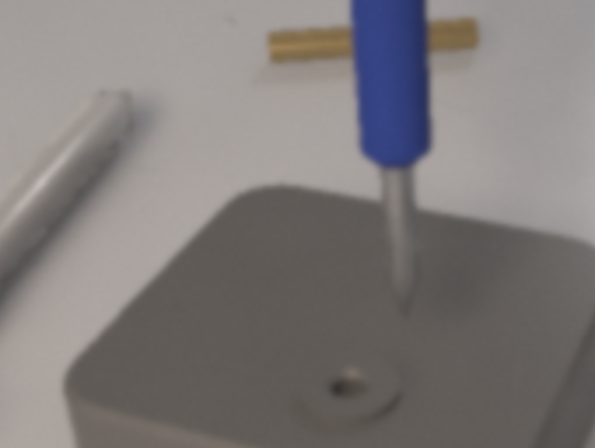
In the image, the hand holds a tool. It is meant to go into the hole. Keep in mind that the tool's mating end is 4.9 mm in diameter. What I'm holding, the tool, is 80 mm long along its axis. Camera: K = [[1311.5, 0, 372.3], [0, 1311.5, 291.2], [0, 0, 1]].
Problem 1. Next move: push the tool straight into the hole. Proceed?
Not yet. Tilt the tool's back end 2.8 degrees toward the camera, pivoting on its tip. Move the tool 9.2 mm left and 4.5 mm toward the camera. Then guide it straight in.
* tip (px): (404, 317)
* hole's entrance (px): (348, 383)
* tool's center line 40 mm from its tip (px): (392, 77)
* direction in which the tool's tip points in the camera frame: [0.06, 0.85, 0.53]

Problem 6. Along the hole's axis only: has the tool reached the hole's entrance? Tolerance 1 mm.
no
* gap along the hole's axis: 9.0 mm
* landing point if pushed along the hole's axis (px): (405, 363)
